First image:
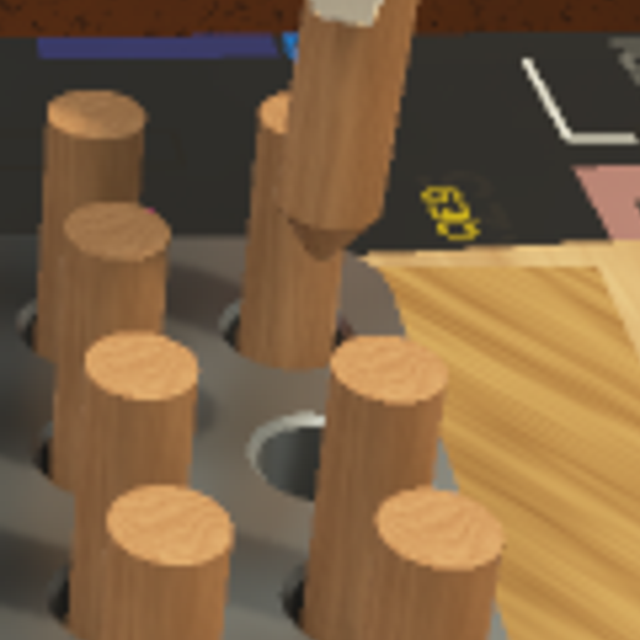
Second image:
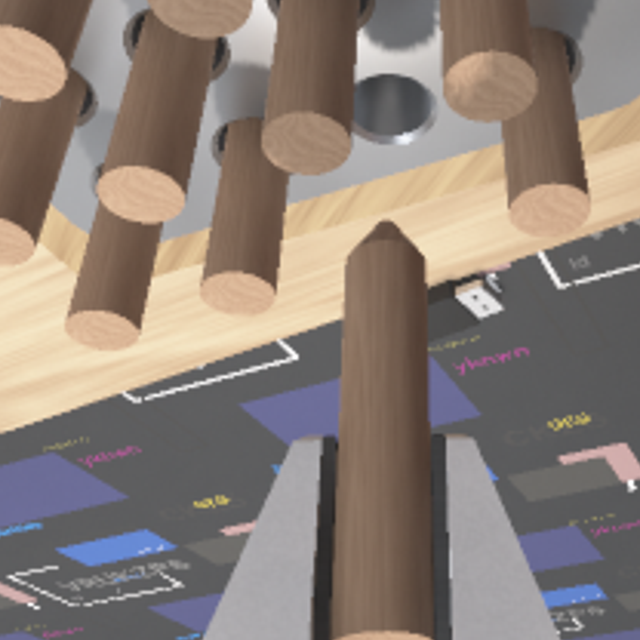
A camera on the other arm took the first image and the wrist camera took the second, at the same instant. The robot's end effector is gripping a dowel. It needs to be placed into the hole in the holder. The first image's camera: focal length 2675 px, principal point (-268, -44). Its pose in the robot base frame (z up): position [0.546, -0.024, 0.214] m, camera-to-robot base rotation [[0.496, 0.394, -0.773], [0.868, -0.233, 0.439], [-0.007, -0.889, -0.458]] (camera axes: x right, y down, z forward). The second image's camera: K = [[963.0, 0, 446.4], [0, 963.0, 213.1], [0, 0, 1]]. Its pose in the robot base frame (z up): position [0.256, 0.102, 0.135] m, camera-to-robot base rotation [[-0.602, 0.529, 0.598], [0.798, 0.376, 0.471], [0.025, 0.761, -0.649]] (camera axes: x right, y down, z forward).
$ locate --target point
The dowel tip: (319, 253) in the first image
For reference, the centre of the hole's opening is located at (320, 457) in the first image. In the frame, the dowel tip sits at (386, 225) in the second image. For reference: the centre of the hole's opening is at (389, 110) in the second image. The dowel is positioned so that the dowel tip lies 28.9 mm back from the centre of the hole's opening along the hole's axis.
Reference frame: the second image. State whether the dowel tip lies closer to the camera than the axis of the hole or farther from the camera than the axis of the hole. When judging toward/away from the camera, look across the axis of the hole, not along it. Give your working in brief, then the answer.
The second image: tip at (386, 225), hole at (389, 110)
The first image: tip at (319, 253), hole at (320, 457)
Let g be the gap along the axis, d the offset away from the second image's camera, and s the offset to the right in the second image
s ≈ -0.1 mm
In the second image it looks 17.9 mm out along the axis: 0.69 g + 0.73 d = 17.9
In the first image it looks -2.7 mm across the axis (right is positive): 0.98 d + 0.2 s = -2.7
Solving: g = 28.8 mm, d = -2.7 mm
So: closer
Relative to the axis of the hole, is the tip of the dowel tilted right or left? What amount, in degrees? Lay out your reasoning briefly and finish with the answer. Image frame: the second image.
Tip at (386, 225)
50 mm back along its center line: (383, 546)
If it were straight, that would be at (379, 540)
The difference has a component of 3.6 px right
At about 8.15 px/mm, that's 3.6 / 8.15 = 0.4 mm
Its rear end leans asin(0.4 / 50) = 0° that way
So: 0 degrees
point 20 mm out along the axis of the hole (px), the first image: (335, 321)
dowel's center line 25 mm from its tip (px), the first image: (349, 69)
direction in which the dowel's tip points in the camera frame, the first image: [-0.03, 0.88, 0.47]
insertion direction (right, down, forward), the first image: [0.01, 0.89, 0.46]
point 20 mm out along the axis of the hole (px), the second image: (387, 194)
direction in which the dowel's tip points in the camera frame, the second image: [-0.03, -0.79, 0.62]
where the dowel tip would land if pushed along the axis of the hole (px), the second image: (389, 99)
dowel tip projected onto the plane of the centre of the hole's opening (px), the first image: (297, 452)
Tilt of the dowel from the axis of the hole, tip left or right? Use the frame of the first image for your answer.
left
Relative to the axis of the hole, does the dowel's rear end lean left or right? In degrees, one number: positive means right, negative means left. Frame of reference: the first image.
2
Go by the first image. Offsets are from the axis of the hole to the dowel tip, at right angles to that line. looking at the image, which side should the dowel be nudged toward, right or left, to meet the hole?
right
